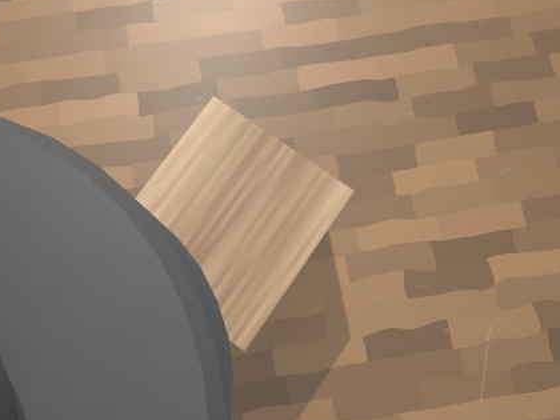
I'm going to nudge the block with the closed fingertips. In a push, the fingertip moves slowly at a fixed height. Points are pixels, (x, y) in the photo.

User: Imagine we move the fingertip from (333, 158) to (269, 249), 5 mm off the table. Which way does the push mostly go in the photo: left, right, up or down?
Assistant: down

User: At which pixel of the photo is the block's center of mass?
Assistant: (230, 229)

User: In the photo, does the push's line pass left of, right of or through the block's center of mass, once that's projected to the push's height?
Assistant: Right of it

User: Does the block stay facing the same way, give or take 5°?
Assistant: No
